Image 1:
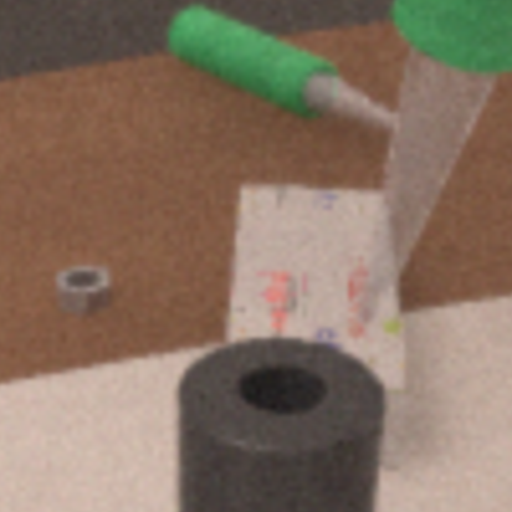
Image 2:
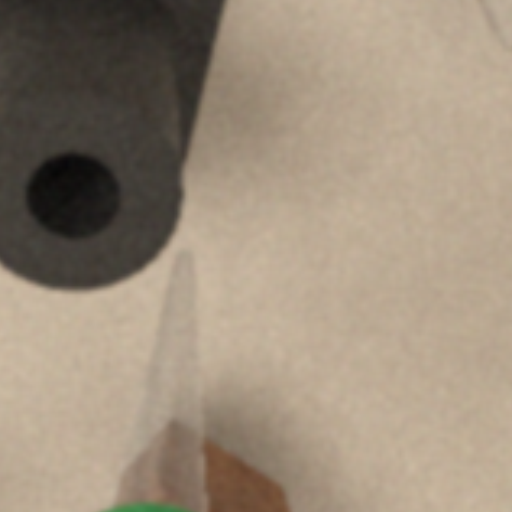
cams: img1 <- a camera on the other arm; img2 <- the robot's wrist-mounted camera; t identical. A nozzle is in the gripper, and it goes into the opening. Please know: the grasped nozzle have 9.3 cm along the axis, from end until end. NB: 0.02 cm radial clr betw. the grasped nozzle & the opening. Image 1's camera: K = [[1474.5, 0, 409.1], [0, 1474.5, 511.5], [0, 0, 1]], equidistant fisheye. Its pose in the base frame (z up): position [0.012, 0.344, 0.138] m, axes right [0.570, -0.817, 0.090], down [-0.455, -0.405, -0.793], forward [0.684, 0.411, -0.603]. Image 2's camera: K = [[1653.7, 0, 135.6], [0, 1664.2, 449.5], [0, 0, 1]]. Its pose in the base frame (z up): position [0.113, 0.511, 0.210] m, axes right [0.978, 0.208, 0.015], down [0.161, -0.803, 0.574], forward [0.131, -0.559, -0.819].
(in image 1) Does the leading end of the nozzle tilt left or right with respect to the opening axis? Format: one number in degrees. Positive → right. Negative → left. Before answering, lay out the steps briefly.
Leading end at (366, 318)
30 mm back along its center line: (435, 114)
If it were straight, that would be at (387, 82)
The difference has a component of 48.5 px right
At about 9.3 px/mm, that's 48.5 / 9.3 = 5.2 mm
Its tail end leans asin(5.2 / 30) = 10° that way, so its leading end points left
Final answer: -10

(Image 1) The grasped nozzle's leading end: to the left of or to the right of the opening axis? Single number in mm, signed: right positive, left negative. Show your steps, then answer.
Leading end at (366, 318), opening at (282, 388)
Gap along the axis ≈ 4.8 mm
Pushed straight in, it lands at (363, 353)
Its miss has a component of 78.5 px right
Scale that way ≈ 8.48 px/mm
Offset = 78.5 / 8.48 = 9.3 mm
Final answer: 9.3

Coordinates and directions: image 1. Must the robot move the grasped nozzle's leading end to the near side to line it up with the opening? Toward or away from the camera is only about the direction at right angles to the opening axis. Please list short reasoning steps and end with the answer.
Image 1: leading end at (366, 318), opening at (282, 388)
Image 2: leading end at (185, 255), opening at (73, 196)
Let g be the gap along the axis, d the offset away from image 1's camera, and s the offset to the right in image 1
s ≈ 9.3 mm
In image 1 it looks 8.8 mm out along the axis: 0.84 g + 0.54 d - 0.02 s = 8.8
In image 2 it looks 12.4 mm across the axis (right is positive): 0.89 d + 0.45 s = 12.4
Solving: g = 4.8 mm, d = 9.2 mm
Final answer: yes

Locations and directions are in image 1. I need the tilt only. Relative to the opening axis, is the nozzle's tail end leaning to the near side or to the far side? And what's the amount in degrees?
near side, 11°
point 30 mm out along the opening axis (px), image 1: (295, 149)
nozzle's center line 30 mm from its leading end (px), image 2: (162, 466)
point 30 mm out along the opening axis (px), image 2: (68, 340)
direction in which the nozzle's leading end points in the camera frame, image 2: [0.09, -0.75, 0.66]
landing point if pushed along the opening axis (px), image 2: (184, 235)
